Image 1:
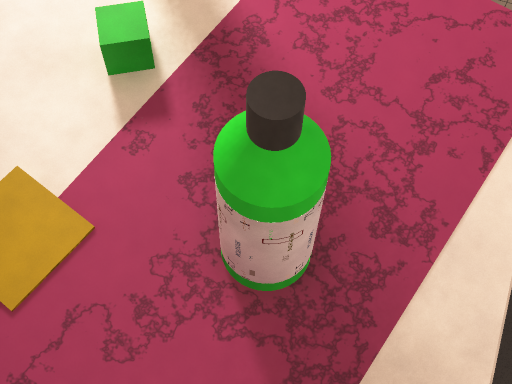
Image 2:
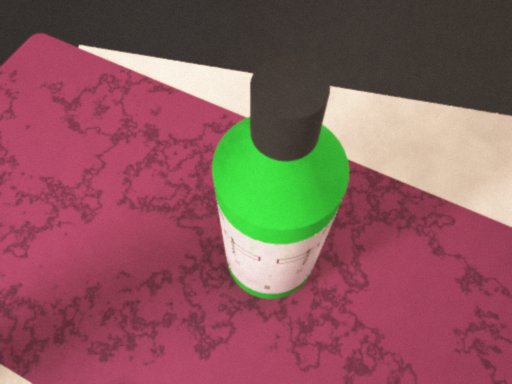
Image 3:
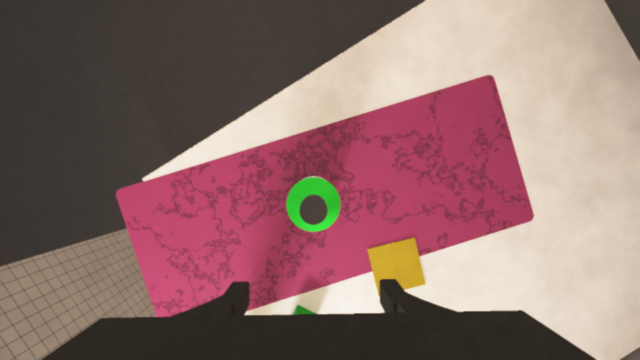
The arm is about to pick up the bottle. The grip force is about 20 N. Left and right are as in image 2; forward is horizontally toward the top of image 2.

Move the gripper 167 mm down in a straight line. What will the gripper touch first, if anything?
Nothing
